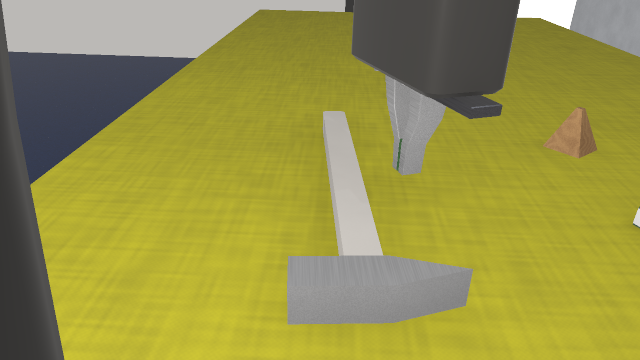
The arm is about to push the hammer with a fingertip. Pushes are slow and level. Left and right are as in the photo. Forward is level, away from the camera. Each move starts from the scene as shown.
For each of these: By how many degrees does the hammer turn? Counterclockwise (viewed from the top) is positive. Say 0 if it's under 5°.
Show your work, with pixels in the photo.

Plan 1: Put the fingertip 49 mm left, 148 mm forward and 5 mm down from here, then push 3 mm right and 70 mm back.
Center of mass: (357, 264)
Path: (327, 106) to (332, 132)
The line of the push goes through the center of mass.
That leaves almost no lever to turn it.
Answer: 0

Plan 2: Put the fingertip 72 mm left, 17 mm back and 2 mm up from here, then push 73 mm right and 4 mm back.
Center of mass: (357, 264)
Path: (295, 176) to (413, 181)
Looking along the push, its line passes 84 mm left of the center of mass.
Pushing on the left turns it clockwise.
Answer: -32

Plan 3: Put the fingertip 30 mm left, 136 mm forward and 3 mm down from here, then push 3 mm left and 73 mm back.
Center of mass: (357, 264)
Path: (348, 108) to (350, 137)
The line of the push goes through the center of mass.
That leaves almost no lever to turn it.
Answer: 0
